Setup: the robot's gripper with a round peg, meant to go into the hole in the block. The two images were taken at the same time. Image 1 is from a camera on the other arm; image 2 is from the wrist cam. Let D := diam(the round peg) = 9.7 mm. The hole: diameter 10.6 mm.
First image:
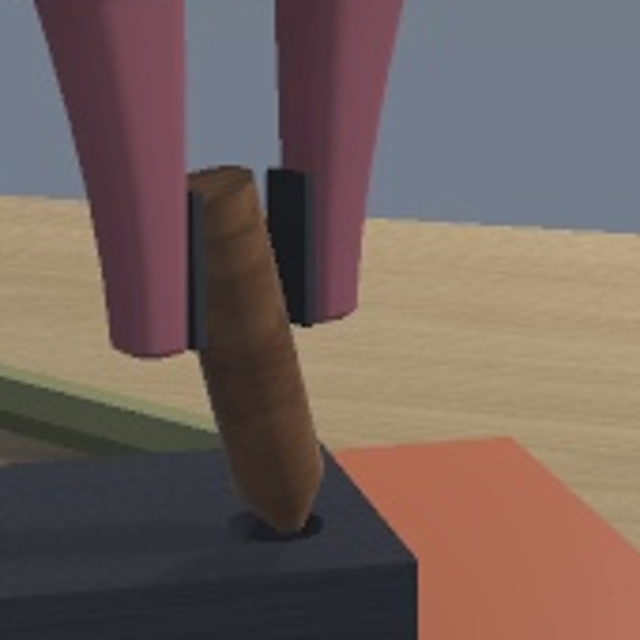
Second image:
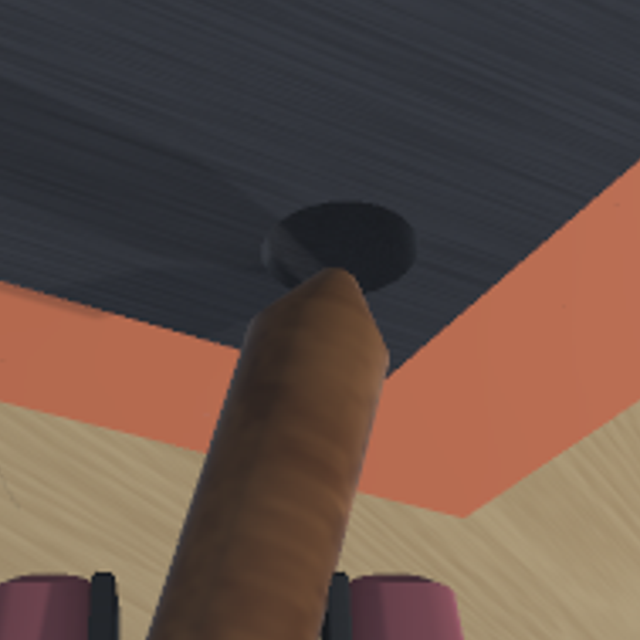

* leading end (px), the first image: [290, 526]
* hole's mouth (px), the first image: [274, 524]
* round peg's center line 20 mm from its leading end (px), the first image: [247, 355]
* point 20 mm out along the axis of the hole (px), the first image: [273, 339]
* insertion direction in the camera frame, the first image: [0.00, 0.97, 0.25]
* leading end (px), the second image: [337, 281]
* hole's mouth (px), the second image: [340, 251]
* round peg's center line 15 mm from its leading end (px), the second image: [283, 464]
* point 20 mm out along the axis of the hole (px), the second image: [356, 519]
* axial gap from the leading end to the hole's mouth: 0.5 mm
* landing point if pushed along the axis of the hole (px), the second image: [336, 275]
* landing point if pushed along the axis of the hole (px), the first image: [290, 531]
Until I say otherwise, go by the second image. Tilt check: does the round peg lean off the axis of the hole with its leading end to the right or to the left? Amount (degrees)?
15 degrees right
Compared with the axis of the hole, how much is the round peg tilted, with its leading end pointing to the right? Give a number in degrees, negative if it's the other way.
15
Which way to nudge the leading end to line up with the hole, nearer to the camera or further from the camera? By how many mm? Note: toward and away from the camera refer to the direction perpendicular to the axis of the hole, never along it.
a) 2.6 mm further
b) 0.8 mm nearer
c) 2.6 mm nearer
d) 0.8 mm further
c
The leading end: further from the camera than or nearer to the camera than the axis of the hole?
further
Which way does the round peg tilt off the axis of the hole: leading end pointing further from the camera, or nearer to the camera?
further
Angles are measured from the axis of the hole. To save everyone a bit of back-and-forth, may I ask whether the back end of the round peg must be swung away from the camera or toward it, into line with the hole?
Away
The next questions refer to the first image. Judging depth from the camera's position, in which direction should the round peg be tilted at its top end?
Away from the camera's position
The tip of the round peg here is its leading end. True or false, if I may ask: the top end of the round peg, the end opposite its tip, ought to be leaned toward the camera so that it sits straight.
False
